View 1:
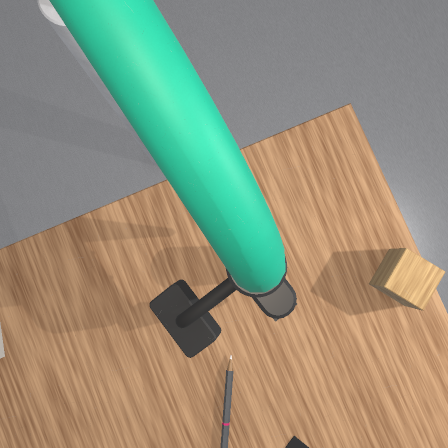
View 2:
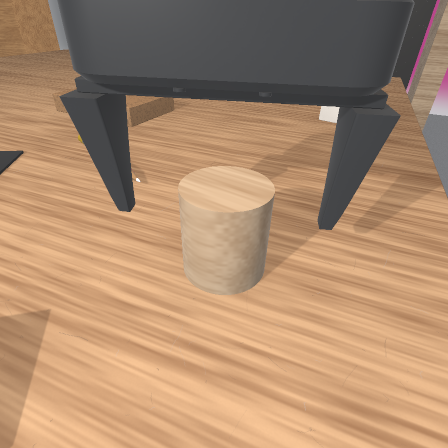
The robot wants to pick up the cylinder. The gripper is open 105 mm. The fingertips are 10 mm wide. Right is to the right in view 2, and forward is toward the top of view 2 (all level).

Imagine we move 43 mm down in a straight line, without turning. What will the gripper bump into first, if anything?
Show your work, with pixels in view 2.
Path of the gripper's tip: (223, 216) to (221, 272)
Height above the table: 37 mm to -7 mm
After 37 mm, a finger hits the table at (305, 269).
Answer: The table
